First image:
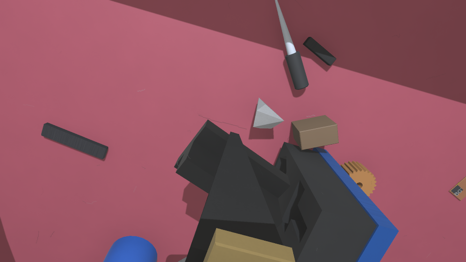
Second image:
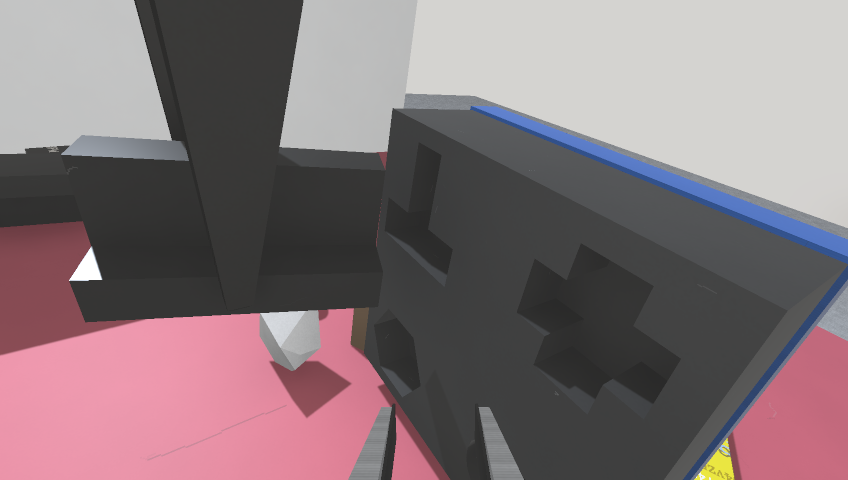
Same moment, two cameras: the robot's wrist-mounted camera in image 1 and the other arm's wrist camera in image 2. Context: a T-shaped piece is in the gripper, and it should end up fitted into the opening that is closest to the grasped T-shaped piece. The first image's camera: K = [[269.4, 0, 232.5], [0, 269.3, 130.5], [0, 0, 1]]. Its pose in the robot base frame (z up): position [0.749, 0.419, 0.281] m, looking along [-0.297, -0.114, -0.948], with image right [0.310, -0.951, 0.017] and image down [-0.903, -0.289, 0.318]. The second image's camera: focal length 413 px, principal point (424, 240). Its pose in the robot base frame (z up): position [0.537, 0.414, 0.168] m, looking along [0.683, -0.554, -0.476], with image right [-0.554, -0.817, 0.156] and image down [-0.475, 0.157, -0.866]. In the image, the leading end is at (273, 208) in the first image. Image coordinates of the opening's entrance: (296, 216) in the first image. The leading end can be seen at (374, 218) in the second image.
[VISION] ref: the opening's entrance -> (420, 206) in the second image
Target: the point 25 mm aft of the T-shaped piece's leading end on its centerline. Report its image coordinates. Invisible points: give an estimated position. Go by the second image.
(296, 217)
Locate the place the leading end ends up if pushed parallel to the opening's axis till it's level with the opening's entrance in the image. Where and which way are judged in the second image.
(418, 212)
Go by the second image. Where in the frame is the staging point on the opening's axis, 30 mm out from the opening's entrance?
(341, 216)
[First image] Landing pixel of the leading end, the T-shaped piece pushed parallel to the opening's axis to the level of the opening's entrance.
(295, 214)
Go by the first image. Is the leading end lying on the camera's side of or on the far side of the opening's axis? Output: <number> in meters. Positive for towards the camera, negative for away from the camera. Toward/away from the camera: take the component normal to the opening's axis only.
-0.002
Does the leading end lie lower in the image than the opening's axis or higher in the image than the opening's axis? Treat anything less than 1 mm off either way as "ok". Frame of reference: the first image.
Higher
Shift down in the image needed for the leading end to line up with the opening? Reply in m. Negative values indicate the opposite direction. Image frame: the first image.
0.002
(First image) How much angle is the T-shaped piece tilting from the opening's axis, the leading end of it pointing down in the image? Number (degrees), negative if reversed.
16
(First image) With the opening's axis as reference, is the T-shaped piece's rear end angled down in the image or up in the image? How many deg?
16° up
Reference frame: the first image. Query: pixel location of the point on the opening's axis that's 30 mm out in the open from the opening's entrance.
(258, 206)
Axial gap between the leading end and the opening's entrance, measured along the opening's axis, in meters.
0.018 m
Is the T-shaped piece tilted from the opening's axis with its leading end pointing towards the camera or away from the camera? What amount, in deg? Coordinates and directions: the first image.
10° away
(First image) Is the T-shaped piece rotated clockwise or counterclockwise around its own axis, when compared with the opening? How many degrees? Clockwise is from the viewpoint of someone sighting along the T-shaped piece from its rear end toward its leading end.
5° clockwise
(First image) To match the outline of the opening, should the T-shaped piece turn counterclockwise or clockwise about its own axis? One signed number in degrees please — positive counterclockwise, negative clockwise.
5
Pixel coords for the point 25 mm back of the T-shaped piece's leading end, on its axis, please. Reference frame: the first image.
(247, 191)
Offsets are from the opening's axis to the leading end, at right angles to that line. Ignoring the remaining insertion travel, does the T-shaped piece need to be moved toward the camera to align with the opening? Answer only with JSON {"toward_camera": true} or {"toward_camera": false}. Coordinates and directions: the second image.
{"toward_camera": true}
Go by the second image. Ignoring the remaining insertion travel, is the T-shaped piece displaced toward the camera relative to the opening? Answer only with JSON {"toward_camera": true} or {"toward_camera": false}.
{"toward_camera": false}
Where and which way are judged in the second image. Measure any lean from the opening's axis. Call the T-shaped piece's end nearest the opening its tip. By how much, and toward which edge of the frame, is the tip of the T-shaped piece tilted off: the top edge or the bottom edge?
9° toward the bottom edge
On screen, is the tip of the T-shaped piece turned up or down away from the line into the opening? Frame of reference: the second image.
down
